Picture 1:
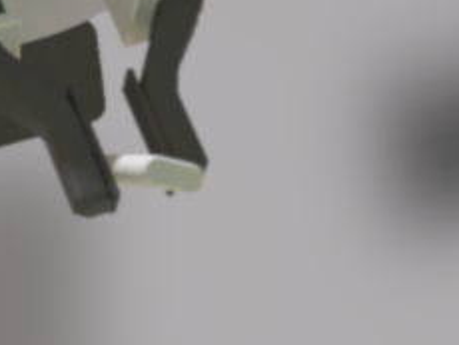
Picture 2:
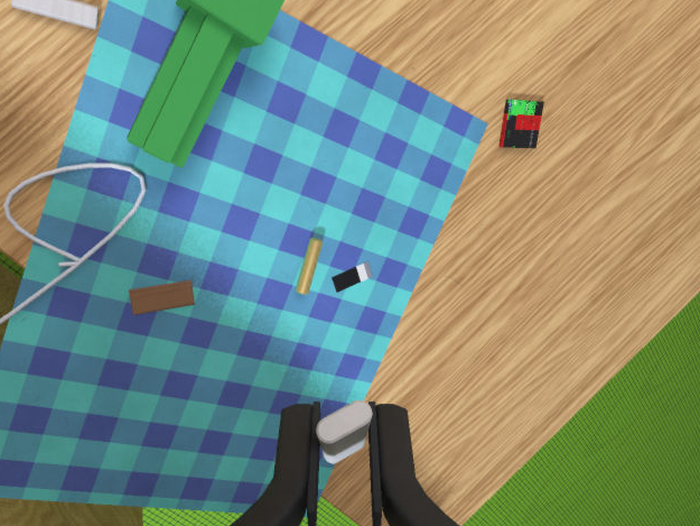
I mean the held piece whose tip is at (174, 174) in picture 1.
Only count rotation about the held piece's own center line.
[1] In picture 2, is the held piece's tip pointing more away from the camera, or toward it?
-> away

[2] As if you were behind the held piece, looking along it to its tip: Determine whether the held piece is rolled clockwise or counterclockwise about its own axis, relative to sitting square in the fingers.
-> counterclockwise

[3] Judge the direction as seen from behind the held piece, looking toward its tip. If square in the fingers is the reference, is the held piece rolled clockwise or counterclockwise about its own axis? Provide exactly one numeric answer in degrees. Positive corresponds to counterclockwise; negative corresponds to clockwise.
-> +29

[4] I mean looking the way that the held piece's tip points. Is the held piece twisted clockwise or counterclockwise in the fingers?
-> counterclockwise

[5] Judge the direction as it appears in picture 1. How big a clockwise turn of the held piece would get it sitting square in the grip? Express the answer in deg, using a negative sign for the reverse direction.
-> -29

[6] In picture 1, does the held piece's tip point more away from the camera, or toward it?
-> toward
